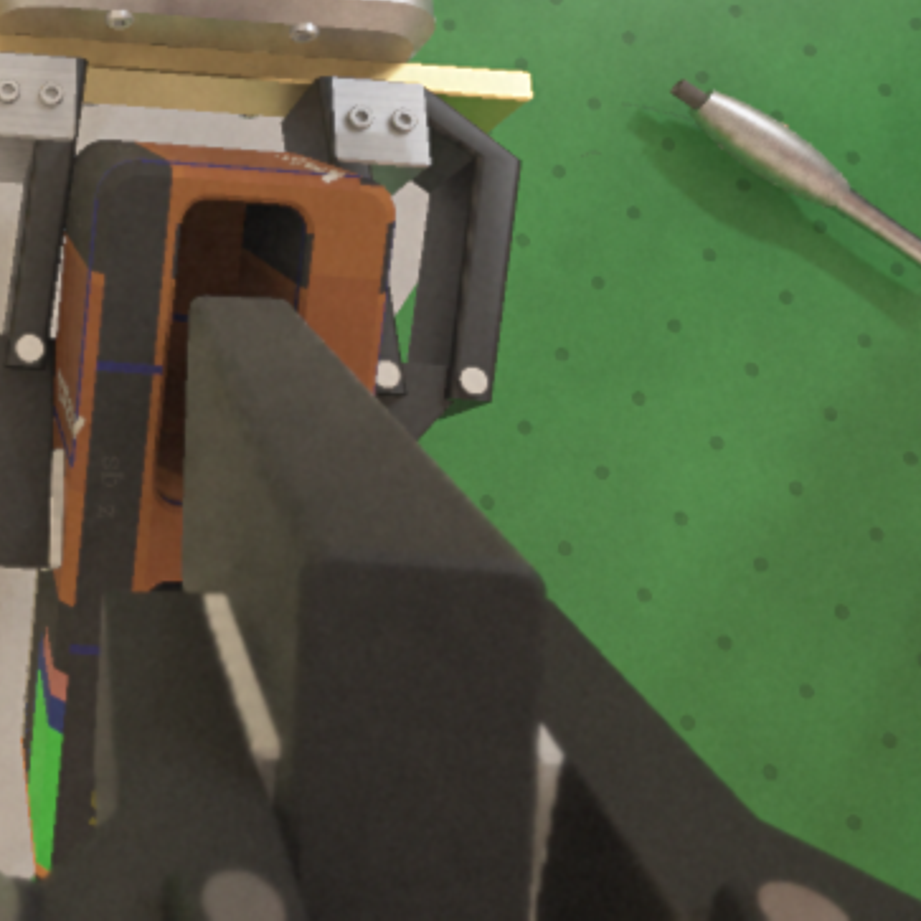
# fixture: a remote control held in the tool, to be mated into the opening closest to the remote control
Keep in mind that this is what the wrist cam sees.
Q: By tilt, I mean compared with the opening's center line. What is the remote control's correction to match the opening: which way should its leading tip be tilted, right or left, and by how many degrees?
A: Left, 7.9 degrees
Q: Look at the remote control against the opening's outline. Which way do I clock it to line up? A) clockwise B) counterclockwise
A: A
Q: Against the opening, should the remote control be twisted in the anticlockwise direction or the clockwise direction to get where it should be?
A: clockwise
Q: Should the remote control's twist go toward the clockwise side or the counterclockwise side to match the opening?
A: clockwise
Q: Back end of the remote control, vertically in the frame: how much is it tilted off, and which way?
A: 3.3°, up
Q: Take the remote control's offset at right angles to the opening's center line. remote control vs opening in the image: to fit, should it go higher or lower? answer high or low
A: high
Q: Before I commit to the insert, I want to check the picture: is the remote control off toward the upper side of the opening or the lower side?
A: It's off toward the lower side in the picture.
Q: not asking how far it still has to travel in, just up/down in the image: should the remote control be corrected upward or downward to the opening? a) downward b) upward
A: b
